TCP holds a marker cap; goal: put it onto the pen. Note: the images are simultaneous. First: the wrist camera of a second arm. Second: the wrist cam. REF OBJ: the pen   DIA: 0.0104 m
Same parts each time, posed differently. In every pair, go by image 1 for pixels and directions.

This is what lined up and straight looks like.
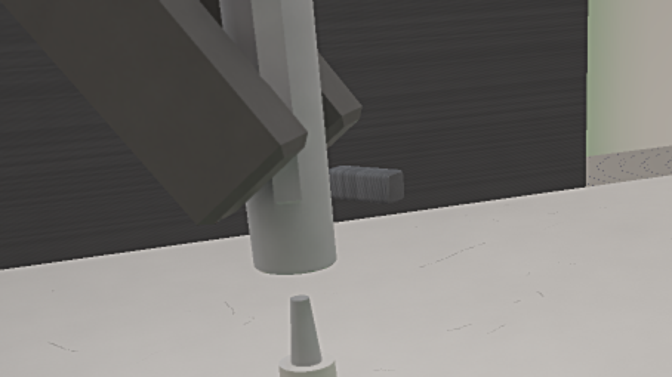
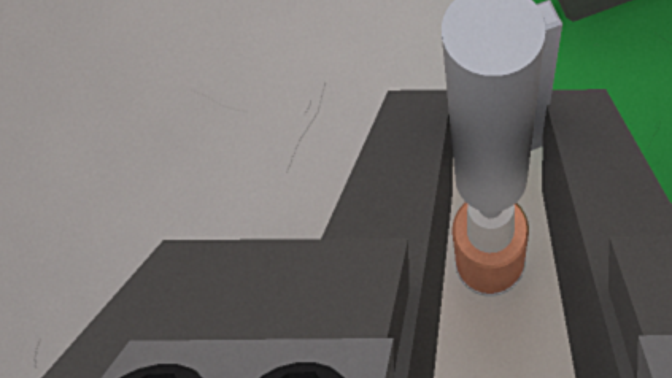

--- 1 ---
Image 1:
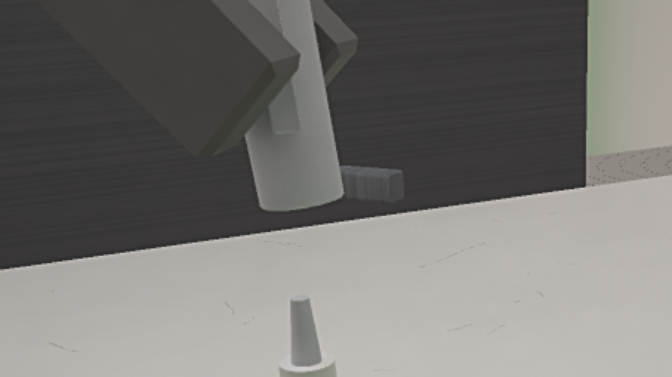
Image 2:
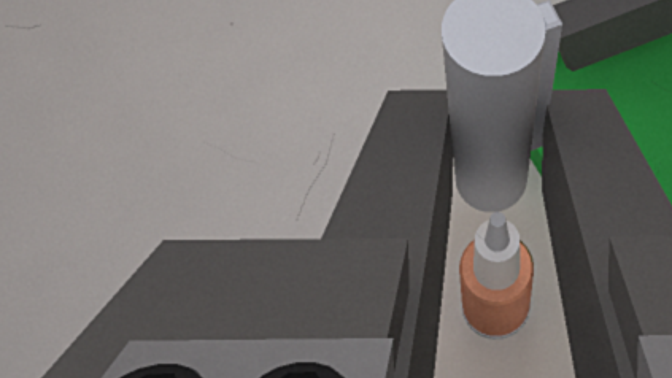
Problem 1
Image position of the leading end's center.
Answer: (302, 200)
